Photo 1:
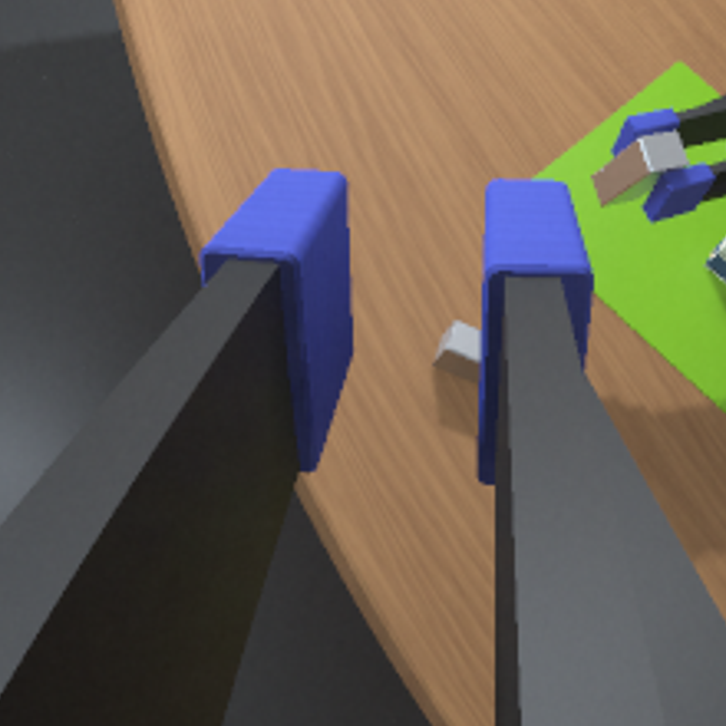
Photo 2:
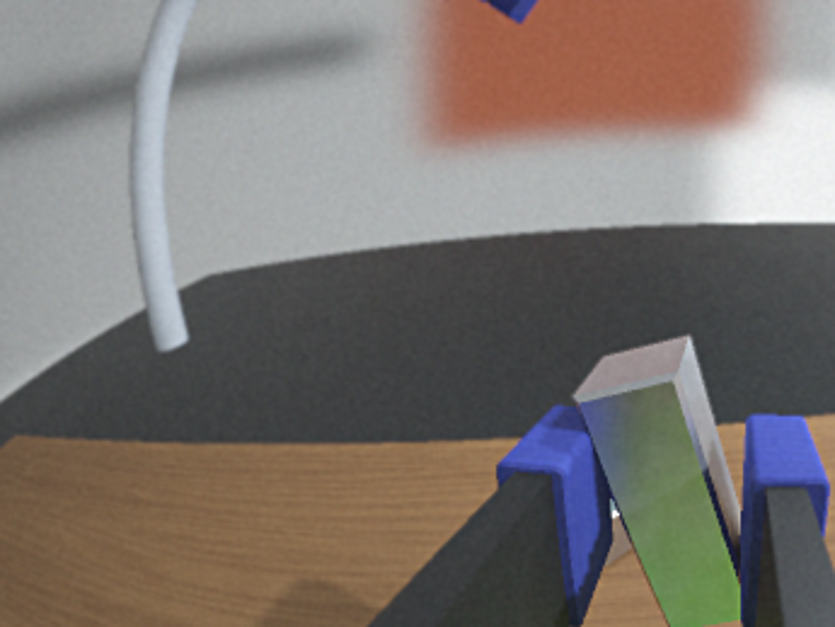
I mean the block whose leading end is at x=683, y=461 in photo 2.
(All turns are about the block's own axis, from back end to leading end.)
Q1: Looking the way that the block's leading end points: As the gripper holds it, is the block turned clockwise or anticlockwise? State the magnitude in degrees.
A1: 16.5° anticlockwise

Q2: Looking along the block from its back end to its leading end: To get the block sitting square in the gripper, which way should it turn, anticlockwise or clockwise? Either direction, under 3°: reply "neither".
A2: Clockwise
